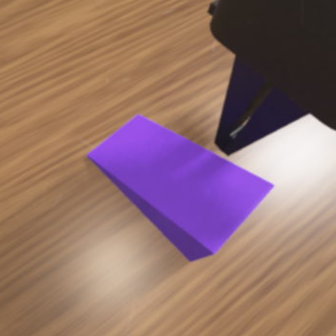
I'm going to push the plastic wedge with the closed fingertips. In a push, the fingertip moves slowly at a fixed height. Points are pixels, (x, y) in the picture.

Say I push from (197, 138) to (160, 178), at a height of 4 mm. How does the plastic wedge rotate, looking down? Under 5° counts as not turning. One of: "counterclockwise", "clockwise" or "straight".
counterclockwise
